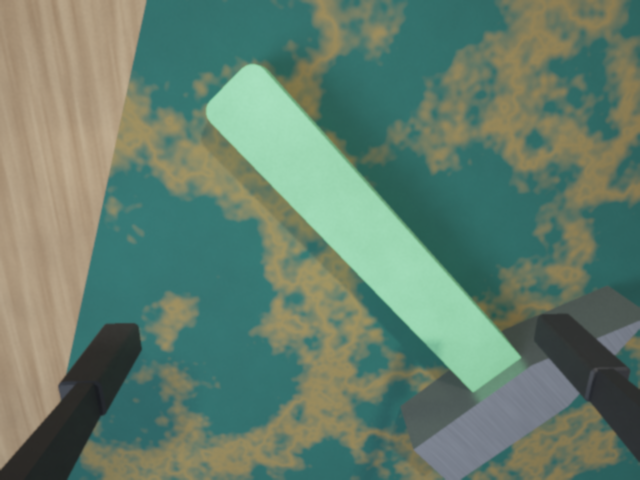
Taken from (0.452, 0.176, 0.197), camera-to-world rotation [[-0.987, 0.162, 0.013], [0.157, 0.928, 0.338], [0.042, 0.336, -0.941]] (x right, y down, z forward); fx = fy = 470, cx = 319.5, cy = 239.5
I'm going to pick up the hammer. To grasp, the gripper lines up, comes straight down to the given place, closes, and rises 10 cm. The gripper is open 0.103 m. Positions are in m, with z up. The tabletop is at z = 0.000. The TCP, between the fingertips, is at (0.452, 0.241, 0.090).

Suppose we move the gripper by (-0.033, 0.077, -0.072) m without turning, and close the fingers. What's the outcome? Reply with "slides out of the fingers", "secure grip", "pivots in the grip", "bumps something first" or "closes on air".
bumps something first

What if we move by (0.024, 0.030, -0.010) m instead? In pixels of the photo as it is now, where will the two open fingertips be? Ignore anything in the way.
(102, 419) and (443, 409)

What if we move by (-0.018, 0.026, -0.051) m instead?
(249, 317) and (517, 311)

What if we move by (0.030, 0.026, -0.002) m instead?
(64, 430) and (428, 419)

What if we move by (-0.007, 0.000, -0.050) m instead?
(204, 259) and (488, 254)
